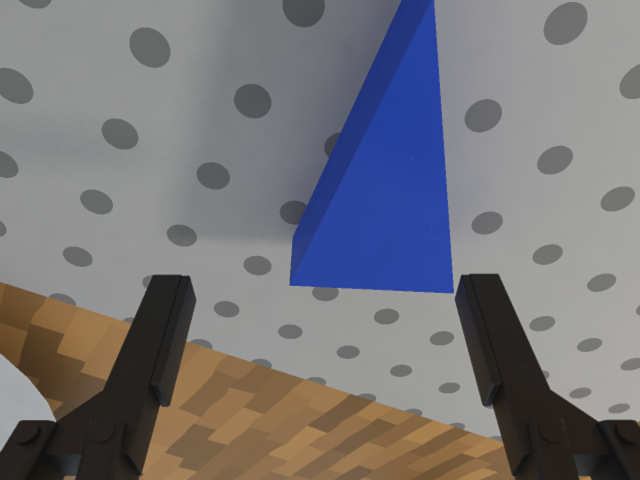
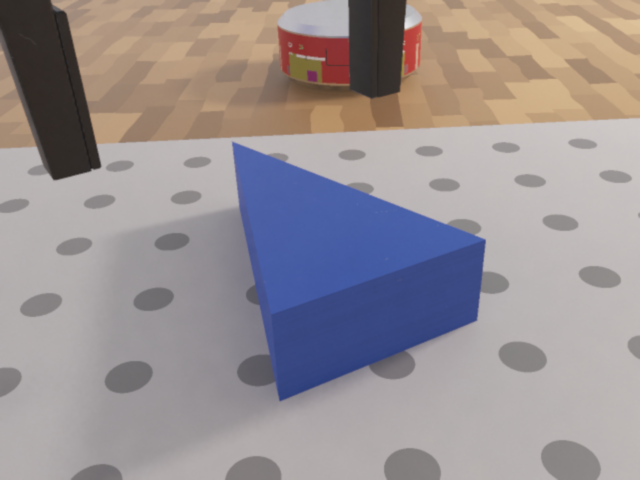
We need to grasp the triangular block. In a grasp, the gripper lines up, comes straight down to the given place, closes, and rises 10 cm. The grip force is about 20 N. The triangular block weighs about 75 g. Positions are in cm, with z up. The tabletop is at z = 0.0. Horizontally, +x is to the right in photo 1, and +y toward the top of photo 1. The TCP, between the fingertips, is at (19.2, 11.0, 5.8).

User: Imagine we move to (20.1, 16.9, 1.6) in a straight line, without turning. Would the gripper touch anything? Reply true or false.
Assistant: false
